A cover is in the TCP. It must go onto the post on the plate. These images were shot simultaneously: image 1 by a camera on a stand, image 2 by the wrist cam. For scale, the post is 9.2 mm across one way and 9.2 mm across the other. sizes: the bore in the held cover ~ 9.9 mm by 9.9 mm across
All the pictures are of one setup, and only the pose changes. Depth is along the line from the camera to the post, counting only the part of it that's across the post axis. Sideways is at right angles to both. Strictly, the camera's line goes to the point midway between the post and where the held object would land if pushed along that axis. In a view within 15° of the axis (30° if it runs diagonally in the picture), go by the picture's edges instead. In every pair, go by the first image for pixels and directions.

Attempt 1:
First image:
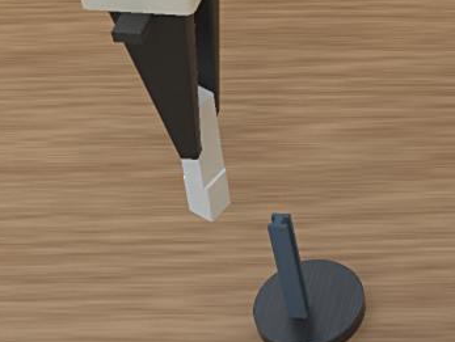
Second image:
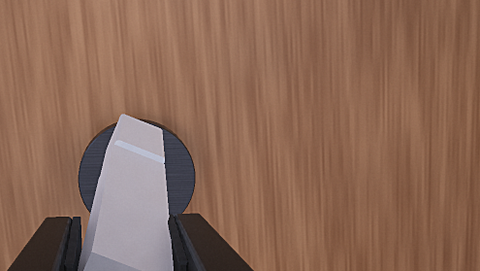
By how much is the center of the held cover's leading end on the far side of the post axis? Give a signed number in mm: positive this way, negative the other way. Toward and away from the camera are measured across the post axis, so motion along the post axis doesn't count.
16.8

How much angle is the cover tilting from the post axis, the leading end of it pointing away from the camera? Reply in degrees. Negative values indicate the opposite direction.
7.0

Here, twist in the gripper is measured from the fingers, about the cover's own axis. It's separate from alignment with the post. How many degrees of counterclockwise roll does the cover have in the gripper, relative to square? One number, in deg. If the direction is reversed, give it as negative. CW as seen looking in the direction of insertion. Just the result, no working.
-22.6

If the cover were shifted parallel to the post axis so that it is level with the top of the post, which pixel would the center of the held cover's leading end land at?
[212, 212]

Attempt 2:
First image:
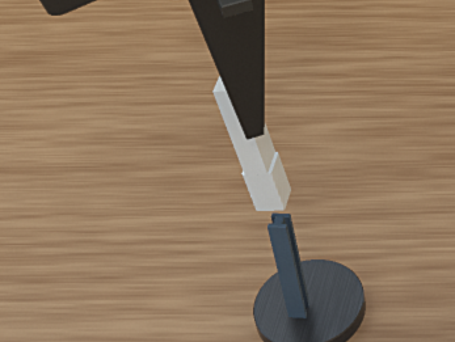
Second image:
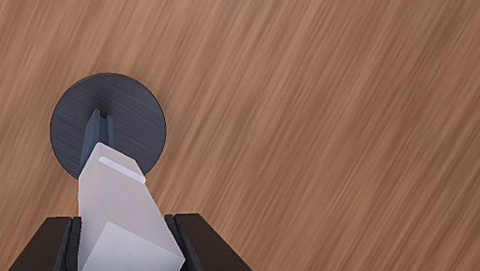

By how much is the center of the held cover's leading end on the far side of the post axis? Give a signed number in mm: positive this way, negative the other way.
3.4

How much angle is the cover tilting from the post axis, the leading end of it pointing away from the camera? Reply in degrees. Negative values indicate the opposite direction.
-2.4

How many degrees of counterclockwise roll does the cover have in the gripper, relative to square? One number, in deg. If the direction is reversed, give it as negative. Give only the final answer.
-29.2

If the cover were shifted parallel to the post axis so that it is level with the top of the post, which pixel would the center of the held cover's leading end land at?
[277, 214]

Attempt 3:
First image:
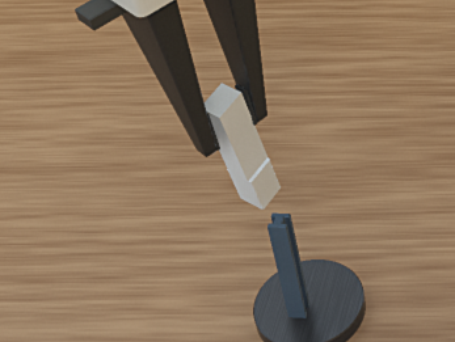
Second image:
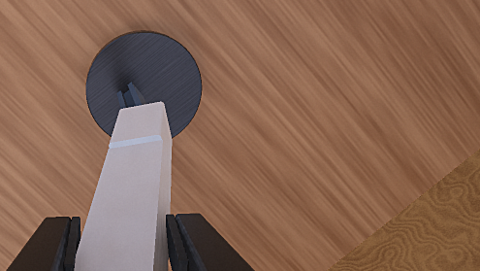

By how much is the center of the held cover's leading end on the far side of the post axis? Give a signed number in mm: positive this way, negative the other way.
6.4

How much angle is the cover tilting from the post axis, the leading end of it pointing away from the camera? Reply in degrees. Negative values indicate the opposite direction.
11.6

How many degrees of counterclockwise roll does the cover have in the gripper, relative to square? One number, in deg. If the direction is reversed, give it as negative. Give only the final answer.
12.9

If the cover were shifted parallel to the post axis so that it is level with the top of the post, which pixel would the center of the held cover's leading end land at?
[265, 213]

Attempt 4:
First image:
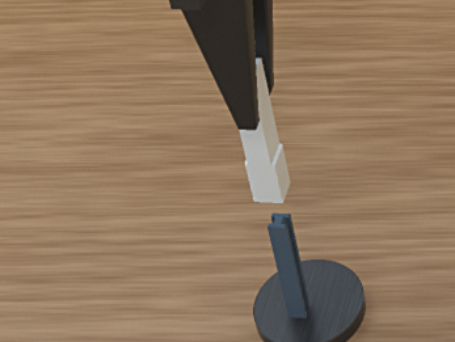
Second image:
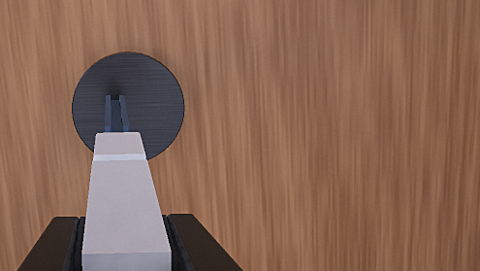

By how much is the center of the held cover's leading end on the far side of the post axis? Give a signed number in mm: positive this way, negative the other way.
0.0

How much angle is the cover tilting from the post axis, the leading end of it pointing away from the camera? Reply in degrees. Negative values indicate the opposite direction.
0.0

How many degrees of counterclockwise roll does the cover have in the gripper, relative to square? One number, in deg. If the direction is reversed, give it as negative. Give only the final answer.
0.0

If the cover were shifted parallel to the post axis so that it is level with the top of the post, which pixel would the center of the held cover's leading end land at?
[278, 219]
